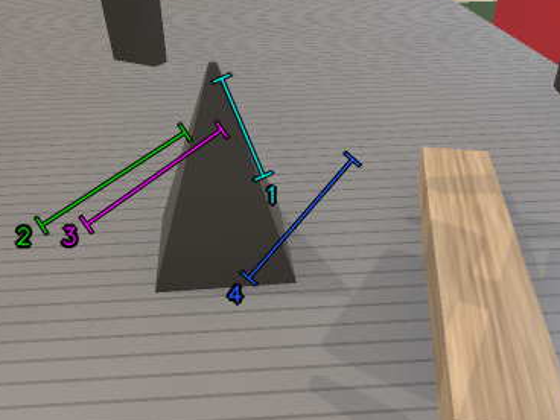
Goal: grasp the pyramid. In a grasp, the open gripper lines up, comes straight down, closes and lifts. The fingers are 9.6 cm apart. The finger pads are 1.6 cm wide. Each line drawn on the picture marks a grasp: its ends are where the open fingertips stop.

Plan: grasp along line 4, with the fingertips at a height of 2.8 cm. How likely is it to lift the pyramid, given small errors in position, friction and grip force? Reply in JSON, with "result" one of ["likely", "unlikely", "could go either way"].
{"result": "unlikely"}
